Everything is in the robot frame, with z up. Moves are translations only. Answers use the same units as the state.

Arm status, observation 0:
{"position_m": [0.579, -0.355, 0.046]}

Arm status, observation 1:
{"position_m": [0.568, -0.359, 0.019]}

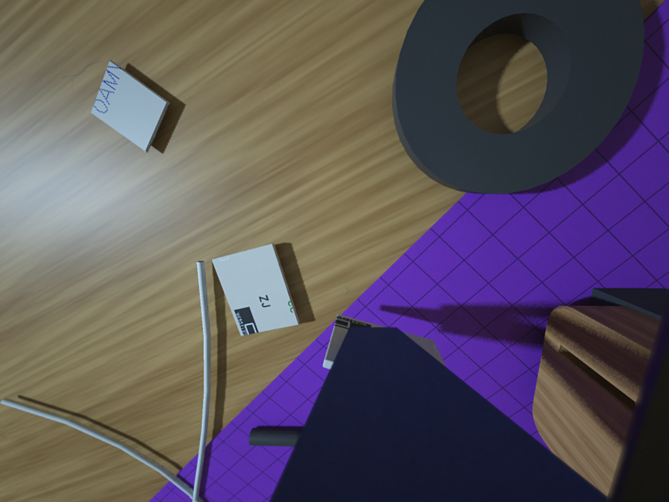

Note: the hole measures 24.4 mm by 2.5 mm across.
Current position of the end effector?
[0.568, -0.359, 0.019]
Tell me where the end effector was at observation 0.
[0.579, -0.355, 0.046]
